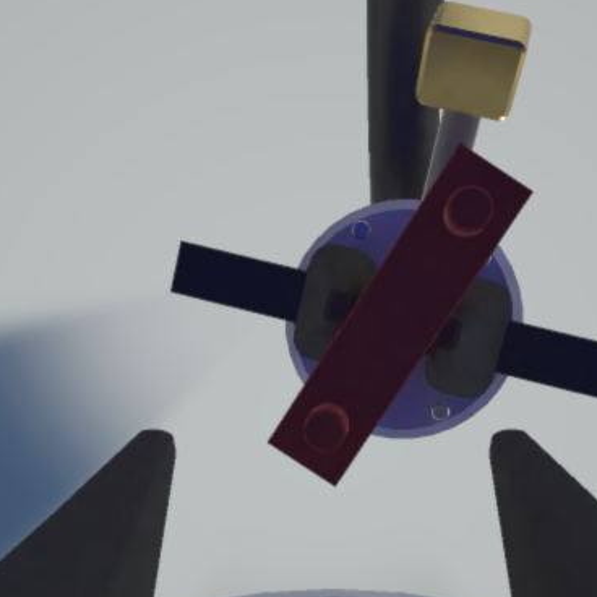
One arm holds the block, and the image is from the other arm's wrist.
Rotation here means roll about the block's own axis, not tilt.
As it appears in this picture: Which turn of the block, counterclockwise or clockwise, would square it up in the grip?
counterclockwise
